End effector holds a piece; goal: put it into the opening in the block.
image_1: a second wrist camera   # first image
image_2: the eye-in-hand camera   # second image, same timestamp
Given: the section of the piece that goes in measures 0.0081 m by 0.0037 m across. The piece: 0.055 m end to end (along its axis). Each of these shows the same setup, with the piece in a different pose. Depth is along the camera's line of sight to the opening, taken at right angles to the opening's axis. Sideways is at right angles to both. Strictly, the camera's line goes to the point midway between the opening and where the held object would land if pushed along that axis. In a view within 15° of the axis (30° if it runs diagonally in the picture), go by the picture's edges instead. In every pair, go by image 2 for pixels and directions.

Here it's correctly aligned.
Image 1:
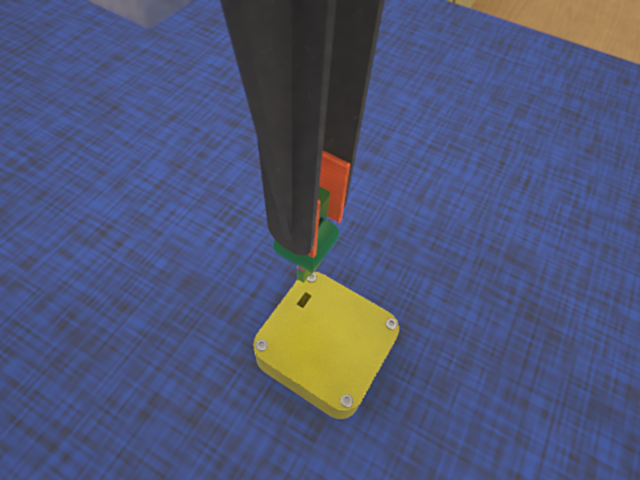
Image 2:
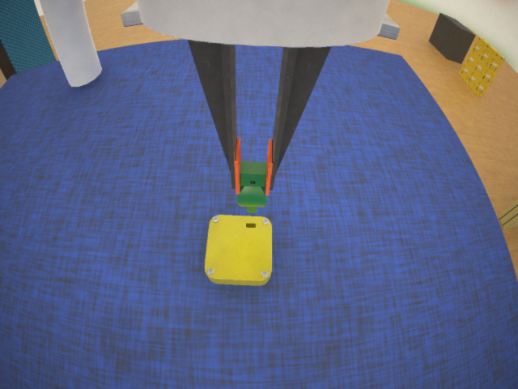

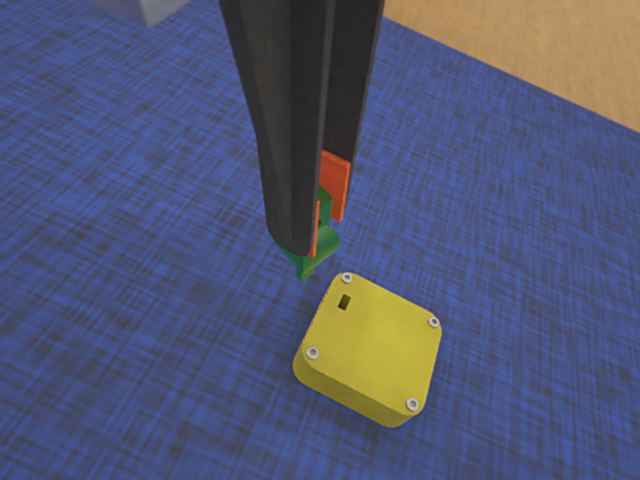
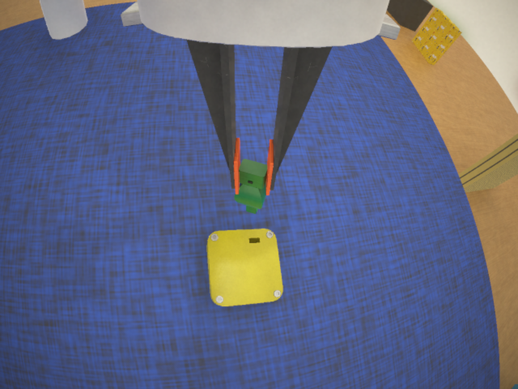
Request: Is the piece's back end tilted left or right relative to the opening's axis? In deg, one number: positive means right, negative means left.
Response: -10.1

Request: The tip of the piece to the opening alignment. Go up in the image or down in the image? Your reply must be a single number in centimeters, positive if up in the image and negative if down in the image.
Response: -2.16

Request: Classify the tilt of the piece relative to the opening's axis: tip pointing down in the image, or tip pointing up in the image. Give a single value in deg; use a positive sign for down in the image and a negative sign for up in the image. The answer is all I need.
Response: +8.6

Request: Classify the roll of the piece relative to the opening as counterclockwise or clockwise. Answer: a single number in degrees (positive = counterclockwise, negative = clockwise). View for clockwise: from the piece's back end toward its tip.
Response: -25.5

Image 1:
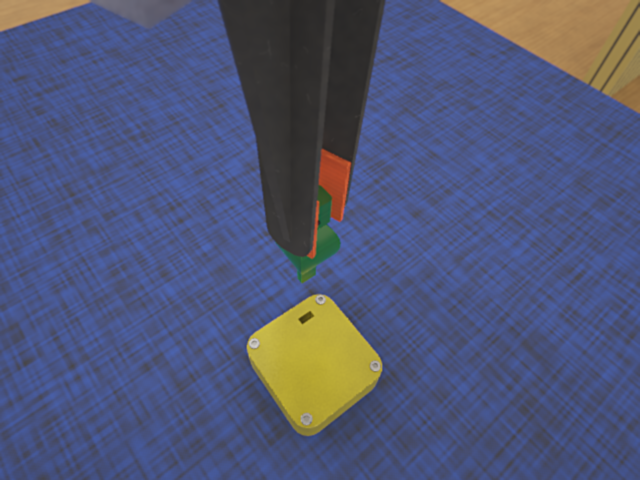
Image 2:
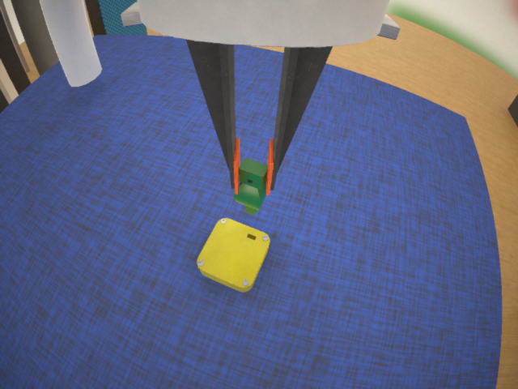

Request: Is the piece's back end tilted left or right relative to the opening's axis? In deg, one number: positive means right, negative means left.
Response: 0.0

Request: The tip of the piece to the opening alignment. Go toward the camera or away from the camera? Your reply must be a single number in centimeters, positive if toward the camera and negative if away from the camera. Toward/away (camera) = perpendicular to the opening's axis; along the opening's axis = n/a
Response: -0.11

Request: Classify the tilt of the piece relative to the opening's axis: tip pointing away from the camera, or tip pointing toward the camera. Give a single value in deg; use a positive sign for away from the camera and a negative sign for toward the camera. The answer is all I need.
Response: 0.0

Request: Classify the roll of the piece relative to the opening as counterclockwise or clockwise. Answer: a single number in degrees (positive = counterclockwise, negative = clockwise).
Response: +0.2

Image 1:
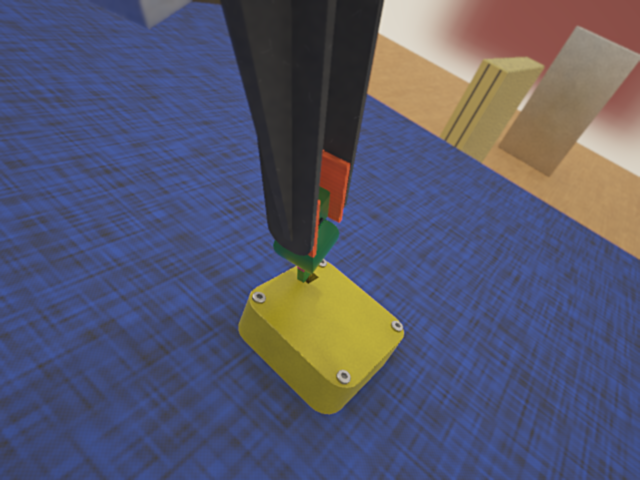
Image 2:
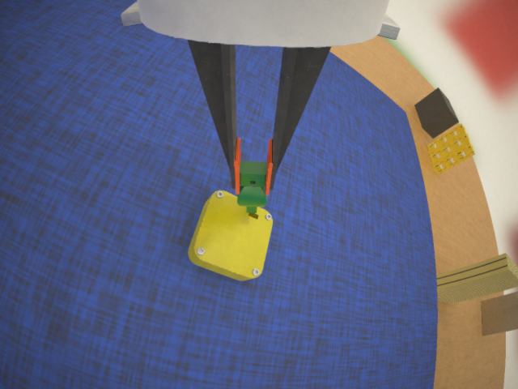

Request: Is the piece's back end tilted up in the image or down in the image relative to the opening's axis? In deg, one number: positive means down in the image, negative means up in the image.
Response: -21.4

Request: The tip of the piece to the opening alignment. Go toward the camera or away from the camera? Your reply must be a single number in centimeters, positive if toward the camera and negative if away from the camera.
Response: -0.06

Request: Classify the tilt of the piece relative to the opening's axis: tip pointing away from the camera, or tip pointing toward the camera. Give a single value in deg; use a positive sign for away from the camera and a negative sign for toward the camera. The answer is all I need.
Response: +15.4

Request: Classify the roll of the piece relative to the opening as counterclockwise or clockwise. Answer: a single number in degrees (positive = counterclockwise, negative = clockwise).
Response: +11.0
